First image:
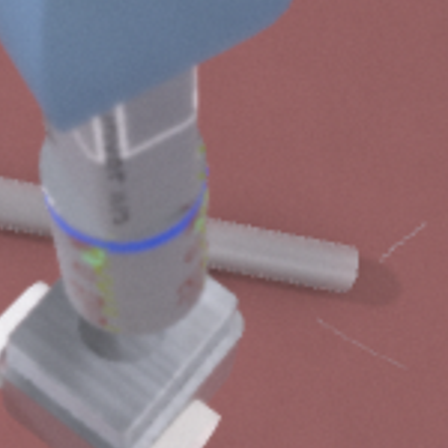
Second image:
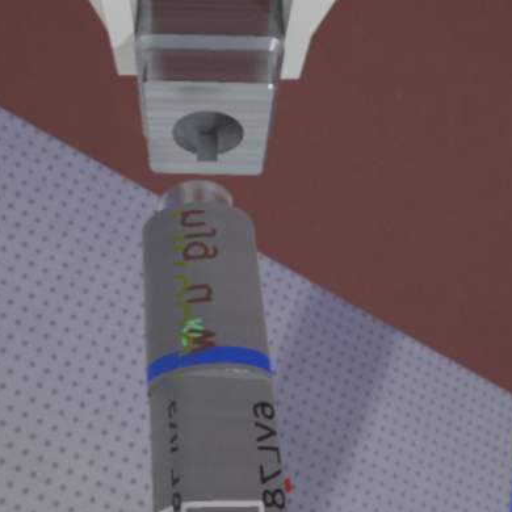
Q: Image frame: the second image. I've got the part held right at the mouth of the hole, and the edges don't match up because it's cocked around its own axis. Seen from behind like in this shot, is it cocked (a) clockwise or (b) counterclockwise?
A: a
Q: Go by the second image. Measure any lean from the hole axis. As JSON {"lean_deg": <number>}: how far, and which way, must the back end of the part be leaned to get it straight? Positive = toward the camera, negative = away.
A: {"lean_deg": -2}
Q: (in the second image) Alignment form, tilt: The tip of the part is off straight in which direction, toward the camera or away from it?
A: The tip is off straight by 2° away from the camera.
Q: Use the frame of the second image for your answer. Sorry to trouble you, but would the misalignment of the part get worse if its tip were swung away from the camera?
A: Yes
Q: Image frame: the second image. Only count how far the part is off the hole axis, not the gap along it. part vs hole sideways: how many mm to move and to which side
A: 2 mm, right
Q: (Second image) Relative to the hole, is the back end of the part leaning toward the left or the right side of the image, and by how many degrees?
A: Toward the right side, 5 degrees
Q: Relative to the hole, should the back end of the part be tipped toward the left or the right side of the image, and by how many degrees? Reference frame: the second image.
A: Toward the left side, 5 degrees
